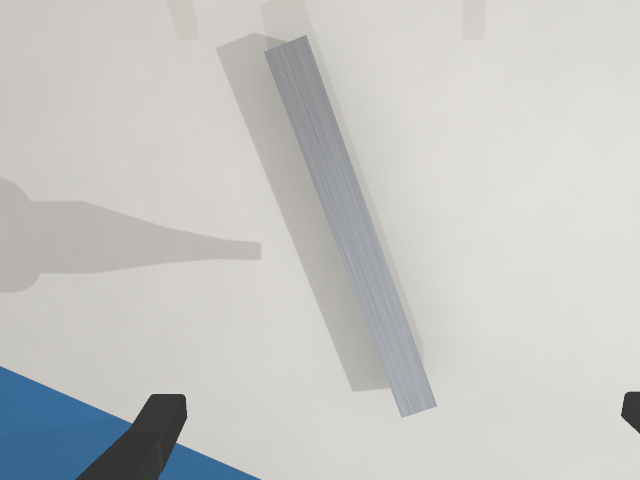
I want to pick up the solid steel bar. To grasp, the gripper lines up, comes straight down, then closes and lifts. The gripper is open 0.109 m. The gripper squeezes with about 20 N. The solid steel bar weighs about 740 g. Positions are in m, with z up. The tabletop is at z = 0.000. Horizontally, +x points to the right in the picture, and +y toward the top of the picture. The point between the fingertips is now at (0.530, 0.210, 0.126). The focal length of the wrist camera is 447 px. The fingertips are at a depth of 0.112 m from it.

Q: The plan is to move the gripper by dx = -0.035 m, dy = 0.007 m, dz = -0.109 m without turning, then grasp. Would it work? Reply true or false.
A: true
